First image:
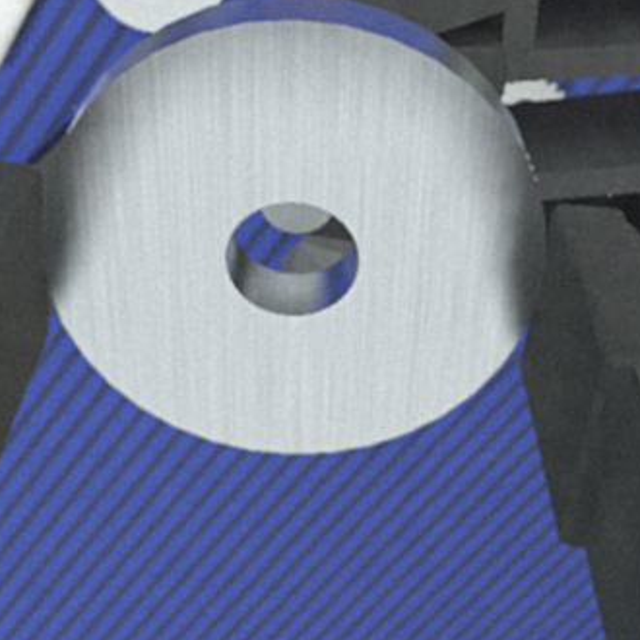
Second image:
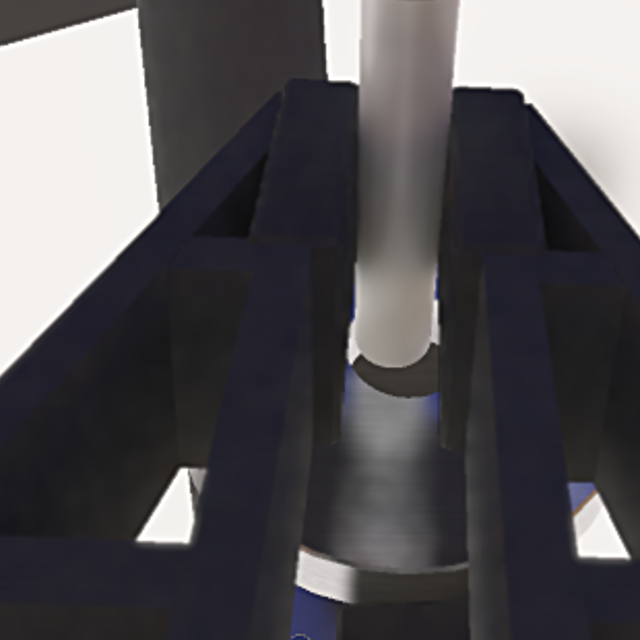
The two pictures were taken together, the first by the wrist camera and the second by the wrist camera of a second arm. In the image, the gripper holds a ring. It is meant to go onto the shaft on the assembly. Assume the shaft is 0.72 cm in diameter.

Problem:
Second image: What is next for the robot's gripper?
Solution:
It's lined up and straight, so slide it straight on.
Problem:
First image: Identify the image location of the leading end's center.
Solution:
(295,221)
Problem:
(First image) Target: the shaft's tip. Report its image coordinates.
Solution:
(297,200)
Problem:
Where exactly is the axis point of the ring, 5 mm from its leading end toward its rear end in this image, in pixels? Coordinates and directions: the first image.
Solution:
(293,249)
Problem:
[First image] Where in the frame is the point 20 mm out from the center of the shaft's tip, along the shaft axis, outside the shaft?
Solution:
(287,323)
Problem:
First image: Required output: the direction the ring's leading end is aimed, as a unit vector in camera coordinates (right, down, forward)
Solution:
[0.03, -0.48, 0.88]
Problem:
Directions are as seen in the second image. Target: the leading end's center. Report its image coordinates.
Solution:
(408,344)
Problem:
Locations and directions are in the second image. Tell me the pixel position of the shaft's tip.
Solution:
(393,335)
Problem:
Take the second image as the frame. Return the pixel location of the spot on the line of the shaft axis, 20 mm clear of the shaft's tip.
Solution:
(387,448)
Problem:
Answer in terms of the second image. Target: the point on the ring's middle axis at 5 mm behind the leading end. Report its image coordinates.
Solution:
(406,374)
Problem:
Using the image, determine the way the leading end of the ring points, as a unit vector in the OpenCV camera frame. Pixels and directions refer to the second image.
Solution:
[0.05, -0.75, -0.66]
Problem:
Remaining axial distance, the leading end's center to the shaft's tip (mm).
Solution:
1.4 mm
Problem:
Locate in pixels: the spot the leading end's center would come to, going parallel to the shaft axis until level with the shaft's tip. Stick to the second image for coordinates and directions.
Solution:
(408,335)
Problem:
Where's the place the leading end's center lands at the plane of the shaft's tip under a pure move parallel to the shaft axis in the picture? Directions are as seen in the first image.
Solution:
(295,213)
